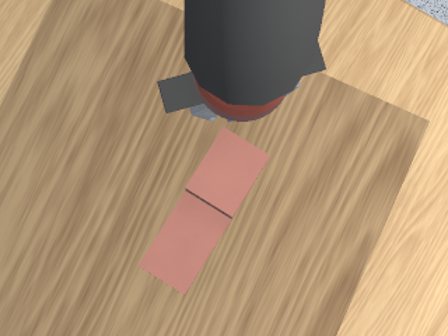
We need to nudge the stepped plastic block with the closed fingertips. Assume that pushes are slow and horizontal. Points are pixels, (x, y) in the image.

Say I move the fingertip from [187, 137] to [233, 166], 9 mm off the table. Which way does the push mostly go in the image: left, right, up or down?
right

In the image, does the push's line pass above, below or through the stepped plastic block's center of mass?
Above it

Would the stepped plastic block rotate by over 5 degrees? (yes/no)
yes
